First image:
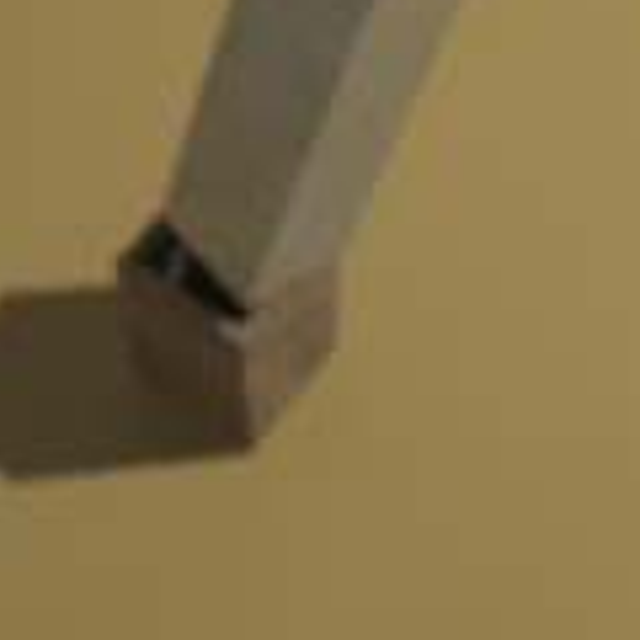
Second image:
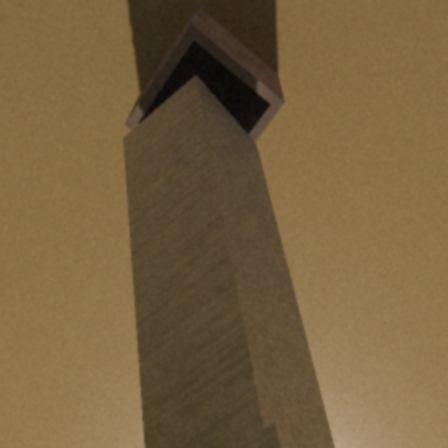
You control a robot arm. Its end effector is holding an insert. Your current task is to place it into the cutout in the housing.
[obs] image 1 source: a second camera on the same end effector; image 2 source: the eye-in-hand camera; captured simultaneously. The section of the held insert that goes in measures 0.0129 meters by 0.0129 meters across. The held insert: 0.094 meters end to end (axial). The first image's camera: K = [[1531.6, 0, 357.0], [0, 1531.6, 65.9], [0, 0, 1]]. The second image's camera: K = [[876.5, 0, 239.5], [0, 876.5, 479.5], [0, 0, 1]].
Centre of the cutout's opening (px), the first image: (227, 245)
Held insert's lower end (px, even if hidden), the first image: (251, 237)
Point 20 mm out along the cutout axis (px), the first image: (217, 122)
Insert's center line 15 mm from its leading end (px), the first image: (293, 130)
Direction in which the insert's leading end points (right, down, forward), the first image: [-0.30, 0.71, 0.64]
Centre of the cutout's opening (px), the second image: (204, 113)
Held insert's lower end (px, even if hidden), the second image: (190, 139)
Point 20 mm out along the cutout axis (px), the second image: (198, 147)
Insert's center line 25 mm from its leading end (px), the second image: (208, 247)
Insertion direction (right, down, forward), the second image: [0.00, -0.55, 0.83]
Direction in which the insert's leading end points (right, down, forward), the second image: [-0.12, -0.76, 0.64]
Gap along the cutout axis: 4.2 mm
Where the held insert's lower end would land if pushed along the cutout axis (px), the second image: (191, 132)
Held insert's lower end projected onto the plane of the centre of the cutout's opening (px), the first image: (252, 260)
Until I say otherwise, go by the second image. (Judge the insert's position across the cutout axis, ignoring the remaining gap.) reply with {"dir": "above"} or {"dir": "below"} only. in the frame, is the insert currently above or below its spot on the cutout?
{"dir": "below"}
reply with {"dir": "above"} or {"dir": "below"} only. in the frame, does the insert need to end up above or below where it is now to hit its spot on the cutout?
{"dir": "above"}
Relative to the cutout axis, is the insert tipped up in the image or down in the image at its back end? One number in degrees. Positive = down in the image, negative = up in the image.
16
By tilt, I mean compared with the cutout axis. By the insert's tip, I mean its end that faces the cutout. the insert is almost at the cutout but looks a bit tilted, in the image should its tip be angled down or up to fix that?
its tip should be angled down.
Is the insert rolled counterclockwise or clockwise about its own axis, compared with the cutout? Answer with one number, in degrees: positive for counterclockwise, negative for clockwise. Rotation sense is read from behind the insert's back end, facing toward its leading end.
-13
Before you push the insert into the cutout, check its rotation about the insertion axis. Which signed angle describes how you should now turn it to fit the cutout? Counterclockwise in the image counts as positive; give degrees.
+13°
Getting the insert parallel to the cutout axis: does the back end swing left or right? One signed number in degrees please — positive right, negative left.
-7
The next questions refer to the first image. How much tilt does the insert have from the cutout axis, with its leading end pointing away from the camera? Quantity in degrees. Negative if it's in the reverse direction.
-6
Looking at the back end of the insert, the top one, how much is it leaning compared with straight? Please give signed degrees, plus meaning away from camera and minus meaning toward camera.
+6°
